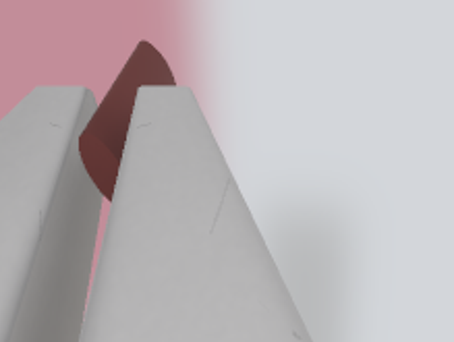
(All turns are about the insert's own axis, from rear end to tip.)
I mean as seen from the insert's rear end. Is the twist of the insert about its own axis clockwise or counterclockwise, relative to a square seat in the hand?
Counterclockwise
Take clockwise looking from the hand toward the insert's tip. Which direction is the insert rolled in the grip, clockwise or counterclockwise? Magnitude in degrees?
Counterclockwise, 28.1 deg
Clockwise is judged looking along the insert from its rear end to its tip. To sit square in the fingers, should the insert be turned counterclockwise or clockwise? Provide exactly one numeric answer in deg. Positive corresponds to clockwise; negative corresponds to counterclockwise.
28.1
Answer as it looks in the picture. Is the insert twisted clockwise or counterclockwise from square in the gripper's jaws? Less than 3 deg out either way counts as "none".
Counterclockwise
